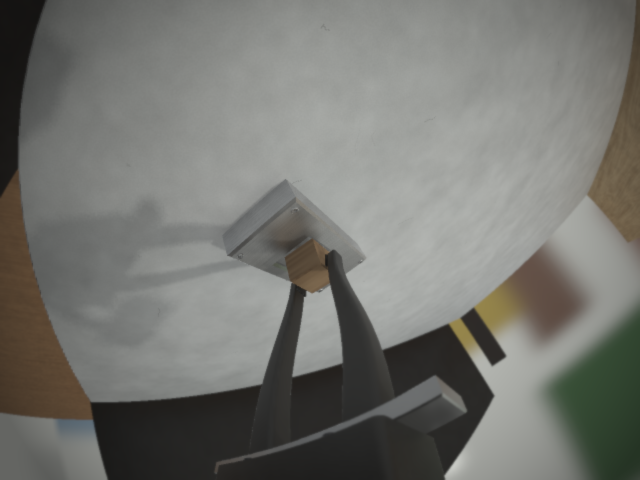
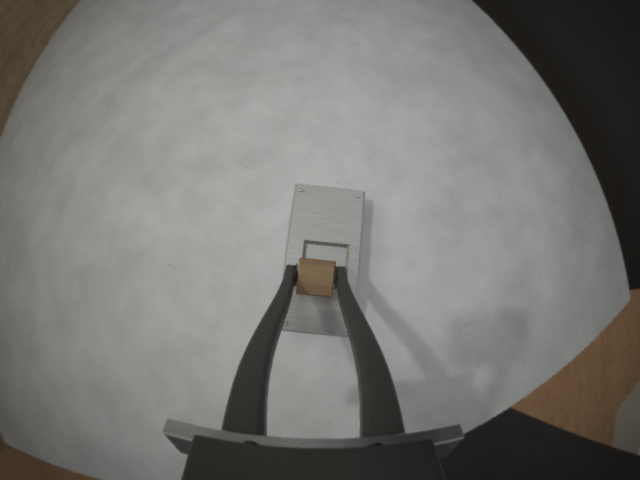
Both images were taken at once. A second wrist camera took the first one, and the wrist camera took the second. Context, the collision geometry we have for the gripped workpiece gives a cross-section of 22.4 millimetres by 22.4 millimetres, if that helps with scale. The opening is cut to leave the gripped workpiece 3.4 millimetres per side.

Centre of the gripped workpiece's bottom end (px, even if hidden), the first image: [308, 254]
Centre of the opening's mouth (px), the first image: [304, 258]
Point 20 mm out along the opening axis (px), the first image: [315, 281]
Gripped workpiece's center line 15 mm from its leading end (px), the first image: [313, 272]
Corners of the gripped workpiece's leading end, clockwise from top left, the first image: [286, 256], [311, 238], [329, 252], [305, 268]
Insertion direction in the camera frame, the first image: [-0.43, -0.72, 0.54]
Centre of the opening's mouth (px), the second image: [324, 264]
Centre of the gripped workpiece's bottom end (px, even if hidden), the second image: [313, 275]
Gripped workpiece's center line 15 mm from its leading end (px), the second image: [315, 277]
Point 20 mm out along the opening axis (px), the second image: [326, 260]
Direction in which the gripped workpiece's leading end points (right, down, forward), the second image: [-0.13, 0.06, 0.99]
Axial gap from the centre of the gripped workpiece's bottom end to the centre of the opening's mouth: 5.3 mm
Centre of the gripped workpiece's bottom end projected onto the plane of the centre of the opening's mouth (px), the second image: [313, 276]
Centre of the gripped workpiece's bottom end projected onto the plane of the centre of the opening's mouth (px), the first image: [305, 248]
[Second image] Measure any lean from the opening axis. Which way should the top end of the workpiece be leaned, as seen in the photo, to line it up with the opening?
Left
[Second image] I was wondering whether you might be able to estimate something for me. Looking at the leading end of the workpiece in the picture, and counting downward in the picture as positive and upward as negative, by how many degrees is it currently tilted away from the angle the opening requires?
-10°
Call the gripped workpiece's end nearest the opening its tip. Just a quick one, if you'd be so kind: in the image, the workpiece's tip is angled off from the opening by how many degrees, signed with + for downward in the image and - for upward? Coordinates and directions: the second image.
-10°
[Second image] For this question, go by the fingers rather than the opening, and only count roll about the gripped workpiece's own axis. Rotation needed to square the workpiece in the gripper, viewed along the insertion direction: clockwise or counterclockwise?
Counterclockwise
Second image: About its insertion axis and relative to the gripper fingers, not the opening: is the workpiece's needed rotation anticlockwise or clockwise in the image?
anticlockwise
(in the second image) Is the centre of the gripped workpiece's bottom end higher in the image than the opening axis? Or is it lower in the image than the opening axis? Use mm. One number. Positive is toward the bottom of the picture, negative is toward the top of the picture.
8.0
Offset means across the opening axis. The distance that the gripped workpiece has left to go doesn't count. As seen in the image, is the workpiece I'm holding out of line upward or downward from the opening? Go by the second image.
downward
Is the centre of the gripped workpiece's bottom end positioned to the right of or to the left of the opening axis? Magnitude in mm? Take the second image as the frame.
7.6 mm left
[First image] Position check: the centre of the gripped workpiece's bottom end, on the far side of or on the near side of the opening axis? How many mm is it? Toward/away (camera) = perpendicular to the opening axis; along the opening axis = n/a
10.5 mm to the near side
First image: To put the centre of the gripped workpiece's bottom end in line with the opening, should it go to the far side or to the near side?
Far side
